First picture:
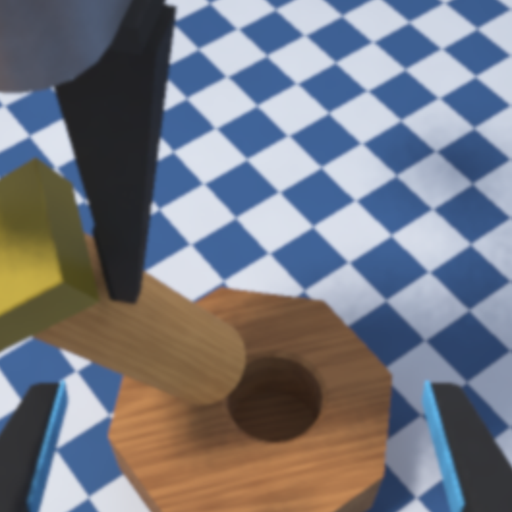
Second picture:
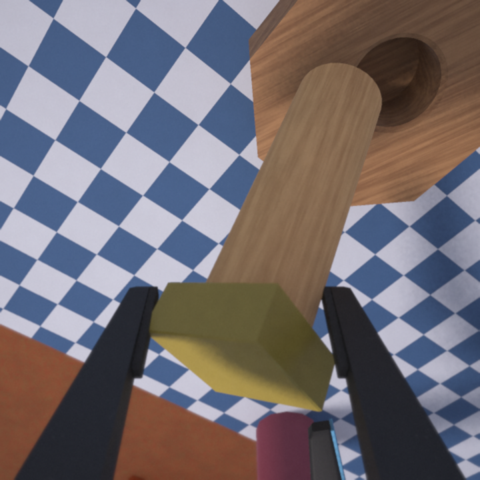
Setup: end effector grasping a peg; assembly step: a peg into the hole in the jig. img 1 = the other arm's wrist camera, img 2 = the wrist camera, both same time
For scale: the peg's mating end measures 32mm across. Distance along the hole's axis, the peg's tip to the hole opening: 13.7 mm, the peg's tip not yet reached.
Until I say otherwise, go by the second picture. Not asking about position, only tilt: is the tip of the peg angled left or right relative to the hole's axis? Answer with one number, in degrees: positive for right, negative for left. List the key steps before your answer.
Tip at (340, 97)
50 mm back along its center line: (303, 191)
If it were straight, that would be at (369, 154)
The difference has a component of 56.6 px left
At about 3.2 px/mm, that's 56.6 / 3.2 = 17.7 mm
Its back end leans asin(17.7 / 50) = 21° that way, so its tip points right
=> 21
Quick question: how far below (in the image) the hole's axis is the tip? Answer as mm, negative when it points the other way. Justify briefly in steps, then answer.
Tip at (340, 97), hole at (396, 86)
Gap along the axis ≈ 13.7 mm
Pushed straight in, it lands at (334, 86)
Its miss has a component of 0.1 px up in the image
Scale that way ≈ 2.49 px/mm
Offset = 0.1 / 2.49 = 0.0 mm
=> 0.0
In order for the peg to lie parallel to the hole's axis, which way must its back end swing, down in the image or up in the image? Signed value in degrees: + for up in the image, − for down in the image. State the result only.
19
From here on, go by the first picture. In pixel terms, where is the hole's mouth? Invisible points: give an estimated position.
(274, 395)
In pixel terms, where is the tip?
(208, 363)
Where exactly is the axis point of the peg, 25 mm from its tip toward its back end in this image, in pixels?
(174, 345)
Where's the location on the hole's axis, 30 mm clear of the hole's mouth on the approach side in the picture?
(277, 355)
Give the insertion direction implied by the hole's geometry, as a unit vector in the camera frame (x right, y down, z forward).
[0.00, 0.45, 0.89]
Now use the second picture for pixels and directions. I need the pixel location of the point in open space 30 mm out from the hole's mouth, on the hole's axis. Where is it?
(419, 113)
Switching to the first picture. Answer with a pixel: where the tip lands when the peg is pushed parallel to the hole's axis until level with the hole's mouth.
(210, 381)
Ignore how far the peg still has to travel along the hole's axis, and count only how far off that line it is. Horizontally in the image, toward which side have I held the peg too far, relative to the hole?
The left.
